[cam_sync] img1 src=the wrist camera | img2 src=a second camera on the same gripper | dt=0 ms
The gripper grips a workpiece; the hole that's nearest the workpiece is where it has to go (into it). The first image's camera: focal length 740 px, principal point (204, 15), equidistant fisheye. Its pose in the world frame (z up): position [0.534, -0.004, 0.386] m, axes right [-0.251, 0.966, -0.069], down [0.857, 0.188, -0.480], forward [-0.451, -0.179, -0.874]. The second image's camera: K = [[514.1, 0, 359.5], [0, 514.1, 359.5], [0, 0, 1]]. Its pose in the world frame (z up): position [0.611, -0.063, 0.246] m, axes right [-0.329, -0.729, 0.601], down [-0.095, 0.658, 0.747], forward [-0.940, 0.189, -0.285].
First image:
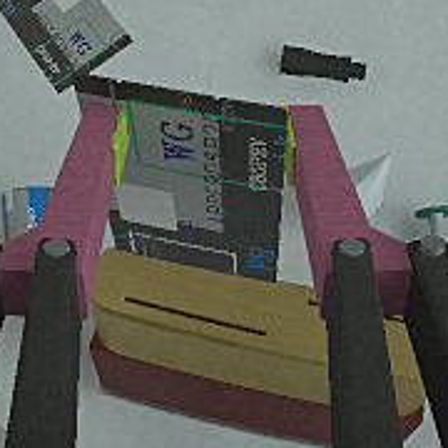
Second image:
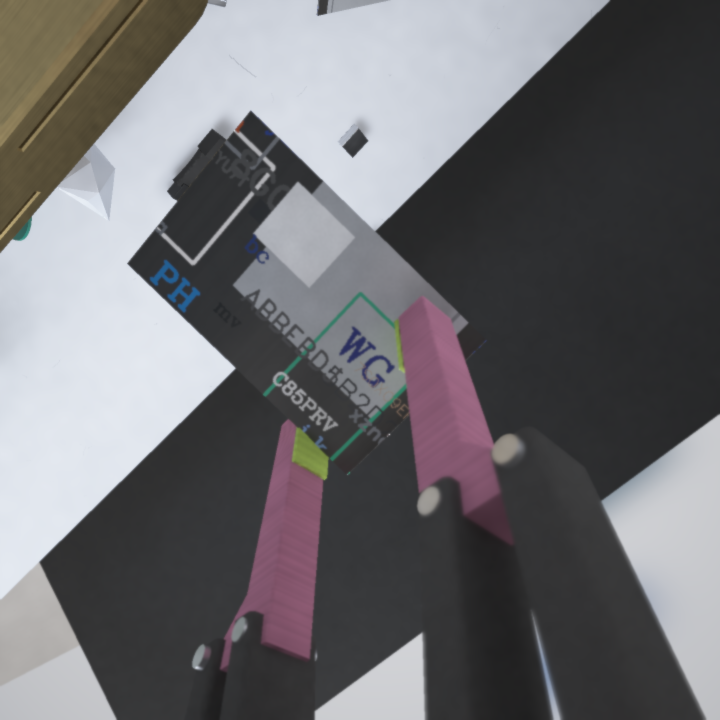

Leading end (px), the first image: (195, 266)
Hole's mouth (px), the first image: (194, 316)
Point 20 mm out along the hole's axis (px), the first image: (194, 293)
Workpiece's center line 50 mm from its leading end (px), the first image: (185, 178)
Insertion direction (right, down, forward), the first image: [-0.02, 0.73, 0.68]
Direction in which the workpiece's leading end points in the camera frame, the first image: [0.04, 0.74, 0.67]
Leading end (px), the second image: (186, 189)
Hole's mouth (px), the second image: (82, 75)
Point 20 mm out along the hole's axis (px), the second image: (133, 131)
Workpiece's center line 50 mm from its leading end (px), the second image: (319, 318)
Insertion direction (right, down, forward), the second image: [-0.67, -0.74, -0.03]
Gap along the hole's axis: 41.0 mm
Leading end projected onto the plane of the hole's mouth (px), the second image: (81, 75)
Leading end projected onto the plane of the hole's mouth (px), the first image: (194, 316)
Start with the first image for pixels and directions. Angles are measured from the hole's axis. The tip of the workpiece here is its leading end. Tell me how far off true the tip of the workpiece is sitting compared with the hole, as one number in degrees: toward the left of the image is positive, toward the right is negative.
-3.4°
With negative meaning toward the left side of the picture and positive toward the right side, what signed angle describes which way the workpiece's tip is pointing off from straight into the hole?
+3.4°
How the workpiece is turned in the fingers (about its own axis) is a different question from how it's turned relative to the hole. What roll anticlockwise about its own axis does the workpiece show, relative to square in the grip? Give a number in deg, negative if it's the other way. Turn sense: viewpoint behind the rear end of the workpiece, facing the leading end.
-14.7
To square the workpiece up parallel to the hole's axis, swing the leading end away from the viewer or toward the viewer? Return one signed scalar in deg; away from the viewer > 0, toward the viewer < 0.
0.9
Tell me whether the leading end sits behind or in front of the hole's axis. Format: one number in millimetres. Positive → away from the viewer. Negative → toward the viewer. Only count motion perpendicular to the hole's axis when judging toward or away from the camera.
-0.1
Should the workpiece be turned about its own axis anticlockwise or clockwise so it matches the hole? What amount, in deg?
Clockwise, 0.3 deg
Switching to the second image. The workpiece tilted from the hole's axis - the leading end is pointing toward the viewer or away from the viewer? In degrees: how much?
Away, 0.8 deg
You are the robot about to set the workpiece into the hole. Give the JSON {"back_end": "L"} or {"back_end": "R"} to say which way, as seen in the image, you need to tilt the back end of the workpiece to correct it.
{"back_end": "L"}
